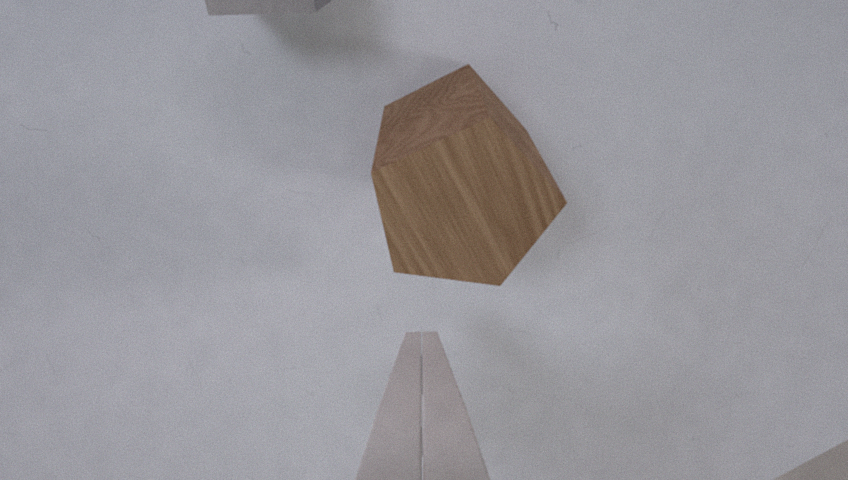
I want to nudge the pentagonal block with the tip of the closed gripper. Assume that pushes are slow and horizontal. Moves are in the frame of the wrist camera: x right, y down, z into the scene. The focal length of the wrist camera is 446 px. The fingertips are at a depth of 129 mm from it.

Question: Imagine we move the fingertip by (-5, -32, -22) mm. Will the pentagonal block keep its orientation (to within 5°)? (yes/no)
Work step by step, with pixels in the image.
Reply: The push goes from (421, 348) to (400, 238).
In the image, it goes mostly up.
The center of mass is at (457, 172). Projected to the push's height, it's at (462, 202).
The push's line passes left of the center of mass.
Pushing up, left of the center of mass, turns it clockwise.
Answer: no

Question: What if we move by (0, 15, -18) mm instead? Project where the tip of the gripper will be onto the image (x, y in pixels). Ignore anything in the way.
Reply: (421, 429)

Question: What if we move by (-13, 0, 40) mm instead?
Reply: (388, 323)

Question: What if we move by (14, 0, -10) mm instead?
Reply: (474, 357)
